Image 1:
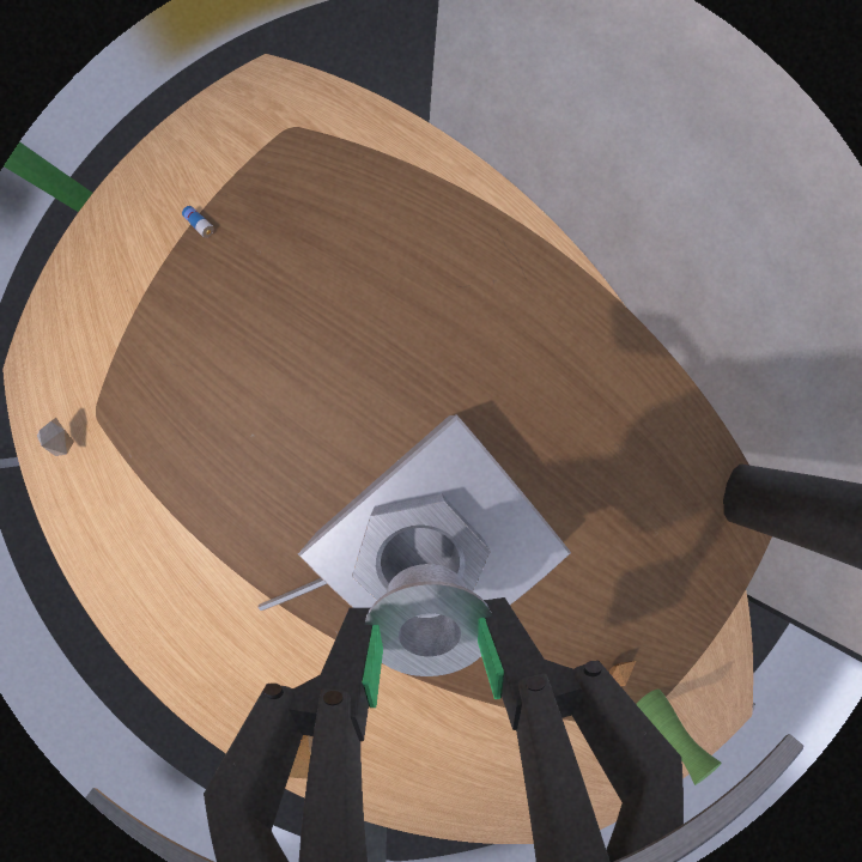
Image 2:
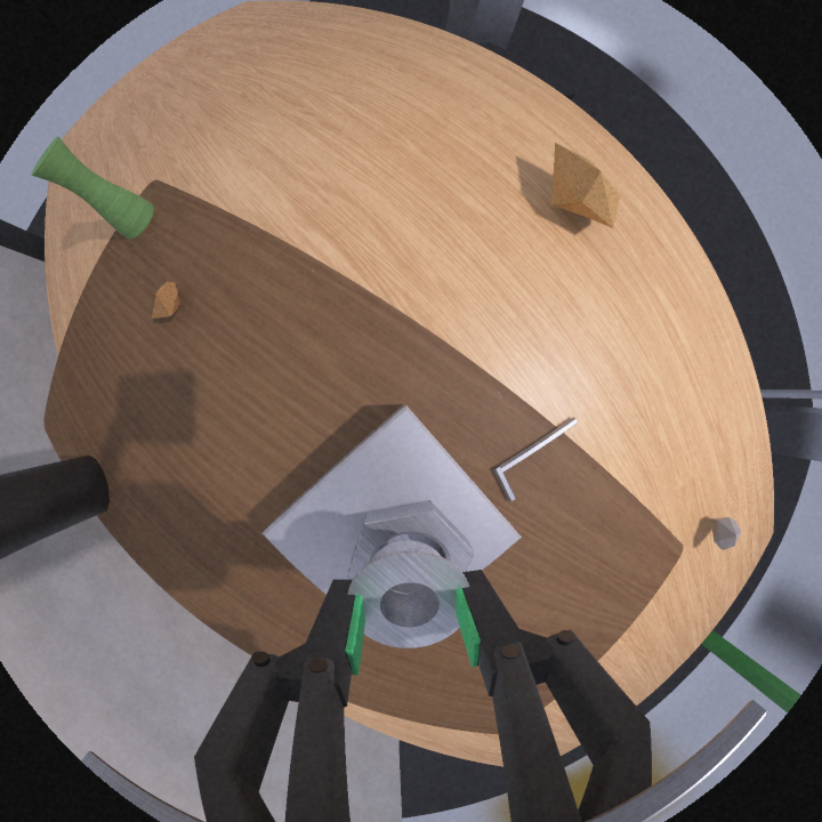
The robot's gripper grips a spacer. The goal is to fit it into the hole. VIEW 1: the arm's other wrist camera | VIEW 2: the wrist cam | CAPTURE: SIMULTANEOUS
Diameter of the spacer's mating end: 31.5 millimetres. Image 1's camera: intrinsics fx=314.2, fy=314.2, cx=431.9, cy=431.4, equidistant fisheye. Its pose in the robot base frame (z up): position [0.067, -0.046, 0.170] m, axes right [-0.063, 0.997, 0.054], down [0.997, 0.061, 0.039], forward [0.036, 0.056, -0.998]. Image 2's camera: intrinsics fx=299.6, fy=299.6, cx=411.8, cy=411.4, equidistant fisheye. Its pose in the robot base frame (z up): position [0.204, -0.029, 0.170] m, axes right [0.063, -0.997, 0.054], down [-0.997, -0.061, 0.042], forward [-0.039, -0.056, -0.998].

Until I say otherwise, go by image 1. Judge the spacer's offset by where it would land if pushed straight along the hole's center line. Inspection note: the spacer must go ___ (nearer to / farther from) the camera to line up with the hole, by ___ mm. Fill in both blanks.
Nearer to, 6.5 mm
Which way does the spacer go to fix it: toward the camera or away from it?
Toward the camera, 6.5 mm.
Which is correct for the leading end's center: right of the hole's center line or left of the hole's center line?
Right
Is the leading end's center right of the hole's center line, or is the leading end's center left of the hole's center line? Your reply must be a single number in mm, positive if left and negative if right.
-1.8
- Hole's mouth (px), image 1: (420, 566)
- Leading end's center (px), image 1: (426, 598)
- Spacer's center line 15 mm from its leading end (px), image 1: (428, 622)
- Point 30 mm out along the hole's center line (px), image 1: (422, 605)
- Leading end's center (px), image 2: (407, 574)
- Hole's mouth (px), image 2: (410, 567)
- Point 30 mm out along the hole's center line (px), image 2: (414, 607)
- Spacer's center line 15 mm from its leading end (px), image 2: (408, 594)
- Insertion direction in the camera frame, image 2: [-0.05, -0.04, 1.00]
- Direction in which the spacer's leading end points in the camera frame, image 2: [-0.05, 0.01, 1.00]
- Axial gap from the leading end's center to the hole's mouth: 15.7 mm
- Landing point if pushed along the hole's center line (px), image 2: (405, 555)
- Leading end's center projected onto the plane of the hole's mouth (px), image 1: (425, 579)
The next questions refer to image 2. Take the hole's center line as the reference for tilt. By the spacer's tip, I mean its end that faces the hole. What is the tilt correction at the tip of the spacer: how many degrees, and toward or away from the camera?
3° toward the camera
